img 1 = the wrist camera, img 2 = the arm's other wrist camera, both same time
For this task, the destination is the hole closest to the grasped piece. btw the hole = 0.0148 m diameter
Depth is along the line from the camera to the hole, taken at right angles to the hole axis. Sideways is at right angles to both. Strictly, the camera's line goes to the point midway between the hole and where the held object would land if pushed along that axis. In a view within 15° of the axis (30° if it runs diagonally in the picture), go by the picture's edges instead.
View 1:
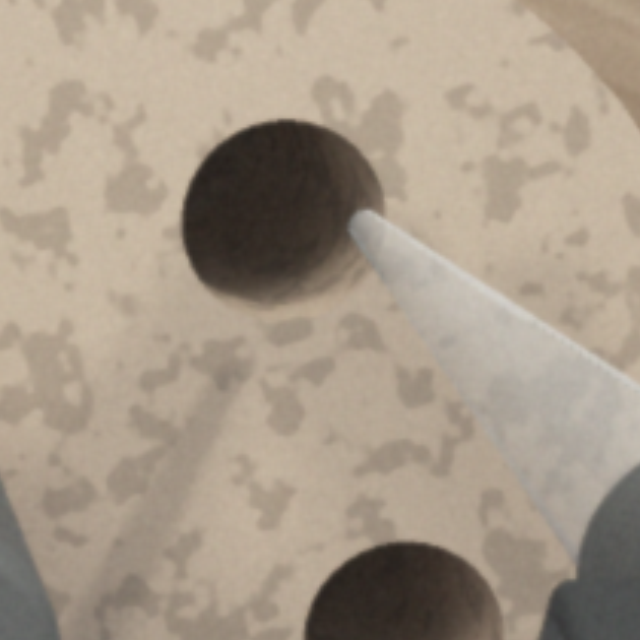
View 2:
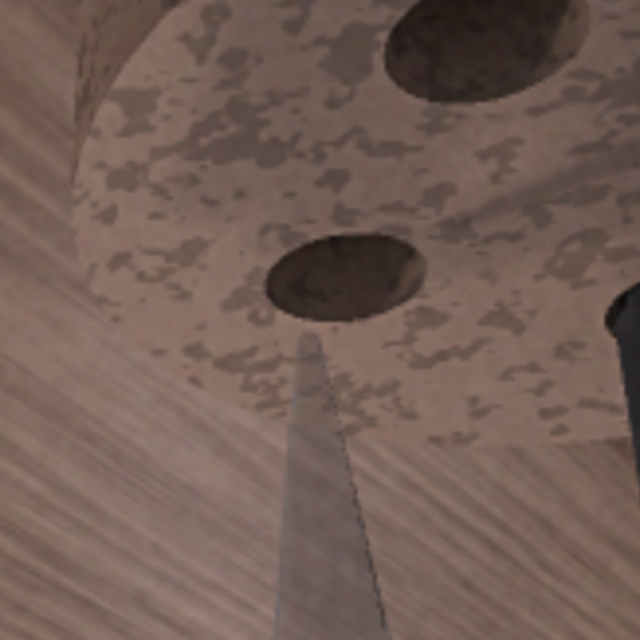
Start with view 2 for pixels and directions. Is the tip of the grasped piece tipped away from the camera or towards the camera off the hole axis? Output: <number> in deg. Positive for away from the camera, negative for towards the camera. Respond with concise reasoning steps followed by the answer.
If it were straight, the grasped piece would be seen about 56° from end-on
It's seen about 43° from end-on
Its back end leans 56 - 43 = 13° towards the camera, so its tip points away from the camera
So: 13
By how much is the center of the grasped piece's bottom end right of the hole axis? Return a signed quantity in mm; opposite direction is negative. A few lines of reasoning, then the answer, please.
Tip at [307, 340], hole at [344, 279]
Gap along the axis ≈ 7.8 mm
Pushed straight in, it lands at [304, 275]
Its miss has a component of 40.3 px left
Scale that way ≈ 11.05 px/mm
Offset = 40.3 / 11.05 = 3.6 mm
So: -3.6
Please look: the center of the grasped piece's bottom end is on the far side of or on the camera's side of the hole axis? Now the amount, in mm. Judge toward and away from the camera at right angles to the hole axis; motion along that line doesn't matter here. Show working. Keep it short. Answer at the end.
View 2: tip at [307, 340], hole at [344, 279]
View 1: tip at [364, 225], hole at [283, 221]
Let g be the gap along the axis, d the offset away from view 2's camera, and s the offset to the right in view 2
s ≈ -3.7 mm
In view 2 it looks 5.4 mm out along the axis: 0.81 g + 0.58 d + 0.01 s = 5.4
In view 1 it looks 4.5 mm out along the axis: 0.27 g - 0.93 d - 0.27 s = 4.5
Solving: g = 7.8 mm, d = -1.5 mm
So: 1.5 mm to the camera's side
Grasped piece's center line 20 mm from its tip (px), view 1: [481, 340]
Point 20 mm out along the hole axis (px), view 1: [351, 272]
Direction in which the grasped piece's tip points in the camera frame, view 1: [-0.13, -0.31, 0.94]
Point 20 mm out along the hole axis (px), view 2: [356, 454]
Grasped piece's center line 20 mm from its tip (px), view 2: [319, 493]
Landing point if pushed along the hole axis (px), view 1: [337, 207]
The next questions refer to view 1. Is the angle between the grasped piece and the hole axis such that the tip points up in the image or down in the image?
Up
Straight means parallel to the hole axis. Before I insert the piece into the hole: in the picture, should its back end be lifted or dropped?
Lifted
